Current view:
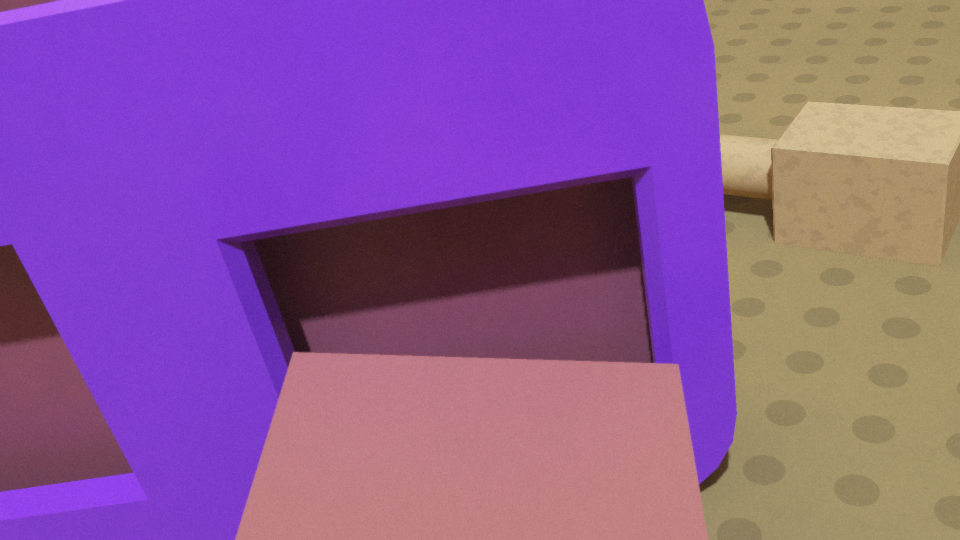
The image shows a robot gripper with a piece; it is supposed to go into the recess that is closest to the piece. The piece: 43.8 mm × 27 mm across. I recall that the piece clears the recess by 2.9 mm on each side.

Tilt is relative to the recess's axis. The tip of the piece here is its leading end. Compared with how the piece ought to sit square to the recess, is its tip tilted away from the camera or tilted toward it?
Toward it
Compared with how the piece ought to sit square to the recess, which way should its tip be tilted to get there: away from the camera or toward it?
Away from the camera
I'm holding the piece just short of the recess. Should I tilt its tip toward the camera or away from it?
Away from the camera.
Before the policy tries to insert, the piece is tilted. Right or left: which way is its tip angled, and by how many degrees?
Right, 3 degrees
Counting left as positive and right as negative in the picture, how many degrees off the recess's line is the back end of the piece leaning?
3°
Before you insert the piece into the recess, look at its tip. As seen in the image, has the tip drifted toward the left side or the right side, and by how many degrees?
The right side, 3 degrees
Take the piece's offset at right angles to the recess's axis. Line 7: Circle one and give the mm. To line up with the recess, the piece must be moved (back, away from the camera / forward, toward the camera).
Forward, toward the camera, 7 mm
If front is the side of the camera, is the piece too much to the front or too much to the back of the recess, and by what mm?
Too much to the back, 7 mm.
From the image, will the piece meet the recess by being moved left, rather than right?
Yes
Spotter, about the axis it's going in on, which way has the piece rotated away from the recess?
Clockwise
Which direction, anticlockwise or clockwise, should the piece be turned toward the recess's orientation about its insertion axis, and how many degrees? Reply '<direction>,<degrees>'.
anticlockwise,11
